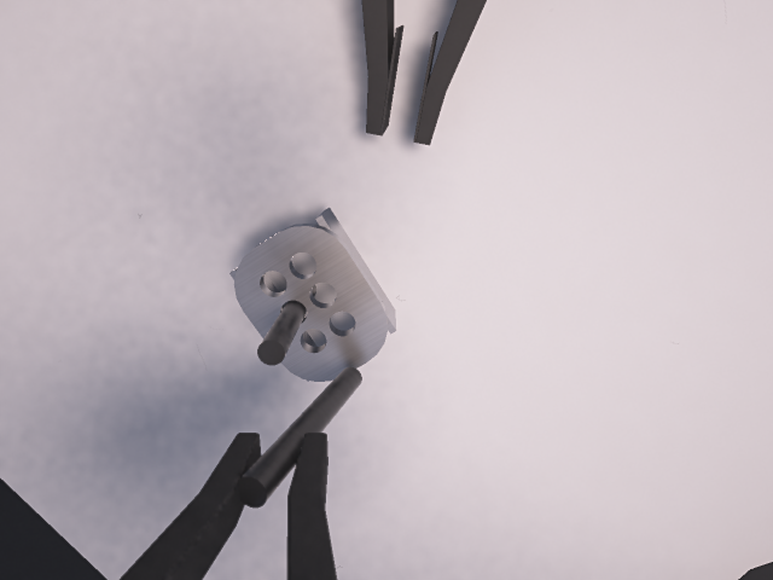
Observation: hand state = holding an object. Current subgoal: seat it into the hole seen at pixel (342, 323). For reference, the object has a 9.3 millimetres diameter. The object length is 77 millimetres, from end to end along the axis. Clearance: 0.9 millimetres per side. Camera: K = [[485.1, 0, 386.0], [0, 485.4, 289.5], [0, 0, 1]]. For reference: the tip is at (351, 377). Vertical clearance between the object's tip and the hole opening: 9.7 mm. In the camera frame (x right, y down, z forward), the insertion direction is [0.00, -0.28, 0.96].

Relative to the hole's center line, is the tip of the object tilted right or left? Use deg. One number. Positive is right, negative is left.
+16
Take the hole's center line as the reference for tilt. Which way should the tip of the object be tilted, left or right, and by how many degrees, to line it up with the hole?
Left, 16 degrees
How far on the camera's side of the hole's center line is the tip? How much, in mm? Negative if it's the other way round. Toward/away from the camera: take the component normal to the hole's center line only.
-19
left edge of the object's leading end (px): (341, 374)
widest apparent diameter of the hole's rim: 27 px
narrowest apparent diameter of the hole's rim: 25 px
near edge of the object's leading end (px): (353, 367)
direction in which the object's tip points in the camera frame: [0.27, -0.22, 0.94]
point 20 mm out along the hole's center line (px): (337, 342)
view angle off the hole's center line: 21°
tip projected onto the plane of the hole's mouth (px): (353, 367)
